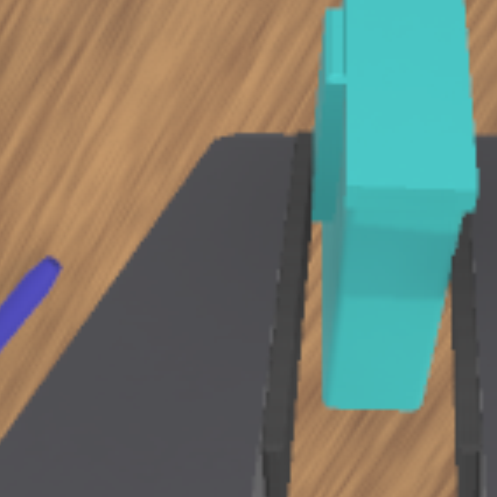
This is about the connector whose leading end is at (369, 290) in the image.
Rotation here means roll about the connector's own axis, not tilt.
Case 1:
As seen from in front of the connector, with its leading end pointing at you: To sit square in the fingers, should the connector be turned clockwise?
No
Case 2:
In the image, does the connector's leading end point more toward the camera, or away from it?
Away
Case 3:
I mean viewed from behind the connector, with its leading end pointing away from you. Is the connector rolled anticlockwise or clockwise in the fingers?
Anticlockwise
